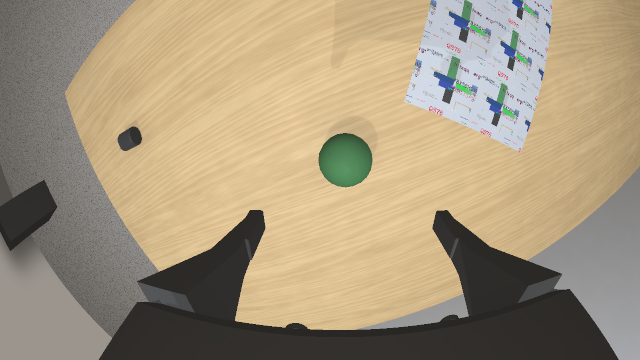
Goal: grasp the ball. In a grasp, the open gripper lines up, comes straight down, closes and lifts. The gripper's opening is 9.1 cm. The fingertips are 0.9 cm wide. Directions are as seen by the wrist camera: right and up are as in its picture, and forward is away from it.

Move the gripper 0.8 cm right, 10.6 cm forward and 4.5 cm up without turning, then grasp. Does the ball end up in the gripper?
No

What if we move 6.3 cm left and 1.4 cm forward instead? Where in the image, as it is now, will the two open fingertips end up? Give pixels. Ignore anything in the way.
[179, 212] and [317, 218]

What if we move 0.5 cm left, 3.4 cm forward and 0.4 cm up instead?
[269, 205] and [405, 206]
